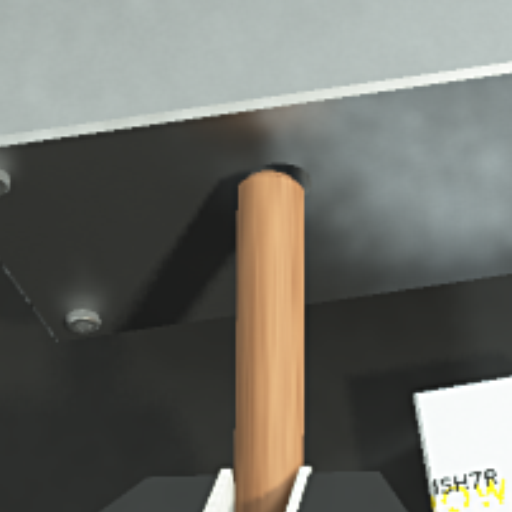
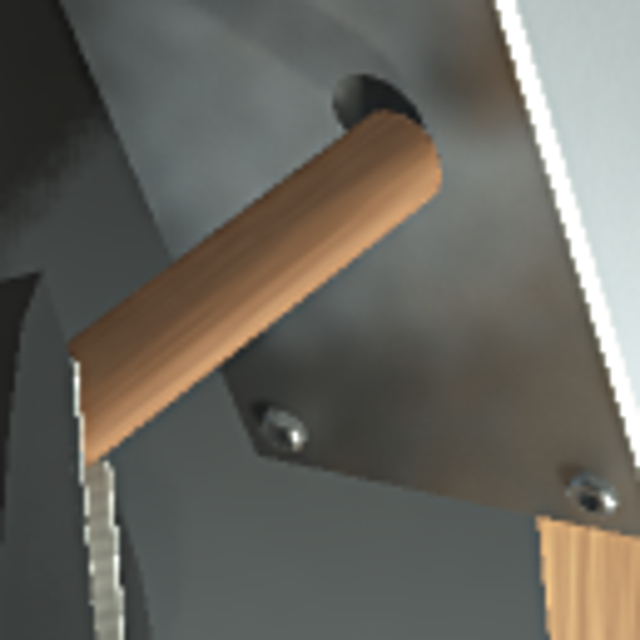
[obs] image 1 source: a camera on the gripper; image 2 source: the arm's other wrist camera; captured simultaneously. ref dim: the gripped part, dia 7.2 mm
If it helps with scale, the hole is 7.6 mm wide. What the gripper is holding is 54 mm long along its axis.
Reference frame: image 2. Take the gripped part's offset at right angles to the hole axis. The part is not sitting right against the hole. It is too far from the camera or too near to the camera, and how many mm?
Too near to the camera, by 3.3 mm.
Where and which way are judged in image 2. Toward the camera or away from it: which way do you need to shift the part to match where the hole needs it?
Away
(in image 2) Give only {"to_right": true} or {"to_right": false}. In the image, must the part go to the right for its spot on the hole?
{"to_right": false}
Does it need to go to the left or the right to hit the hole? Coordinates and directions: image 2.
left
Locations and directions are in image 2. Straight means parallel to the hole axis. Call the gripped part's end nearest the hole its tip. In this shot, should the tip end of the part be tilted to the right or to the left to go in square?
It should be tilted to the left.
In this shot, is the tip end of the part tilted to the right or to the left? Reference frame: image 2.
It's tilted to the right.
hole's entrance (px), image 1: (278, 184)
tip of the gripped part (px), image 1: (271, 181)
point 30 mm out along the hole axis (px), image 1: (304, 415)
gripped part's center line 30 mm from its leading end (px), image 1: (269, 441)
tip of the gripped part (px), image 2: (411, 147)
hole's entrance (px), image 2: (377, 116)
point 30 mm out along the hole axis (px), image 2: (156, 401)
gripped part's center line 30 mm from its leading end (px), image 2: (111, 378)
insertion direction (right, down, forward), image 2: [0.54, -0.70, 0.46]
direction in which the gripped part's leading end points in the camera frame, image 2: [0.71, -0.56, 0.43]
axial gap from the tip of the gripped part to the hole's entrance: 3.0 mm
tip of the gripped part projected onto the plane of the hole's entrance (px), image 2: (432, 121)
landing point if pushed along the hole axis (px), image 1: (268, 159)
